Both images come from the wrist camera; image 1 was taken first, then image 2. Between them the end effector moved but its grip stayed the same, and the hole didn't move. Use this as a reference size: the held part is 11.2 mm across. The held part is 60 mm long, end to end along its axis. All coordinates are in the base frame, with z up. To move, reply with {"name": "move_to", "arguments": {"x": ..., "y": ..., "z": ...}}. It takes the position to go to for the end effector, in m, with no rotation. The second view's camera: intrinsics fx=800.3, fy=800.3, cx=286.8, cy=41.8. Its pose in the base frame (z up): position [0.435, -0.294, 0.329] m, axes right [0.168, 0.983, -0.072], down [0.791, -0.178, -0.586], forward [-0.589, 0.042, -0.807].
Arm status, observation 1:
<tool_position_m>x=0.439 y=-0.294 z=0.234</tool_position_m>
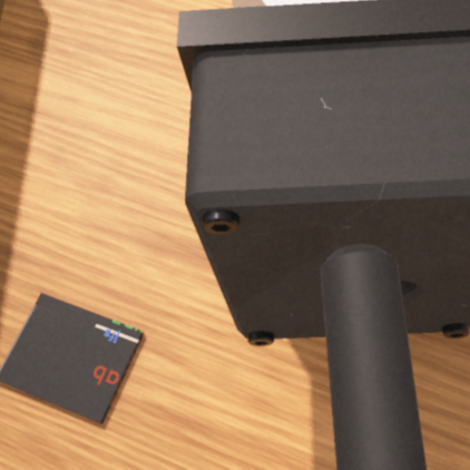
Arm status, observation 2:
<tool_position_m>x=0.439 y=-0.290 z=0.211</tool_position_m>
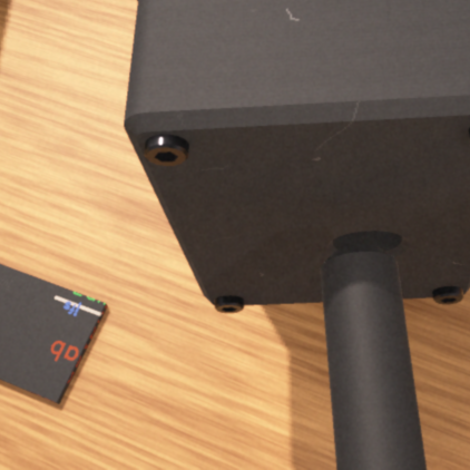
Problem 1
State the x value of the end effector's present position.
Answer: 0.439 m
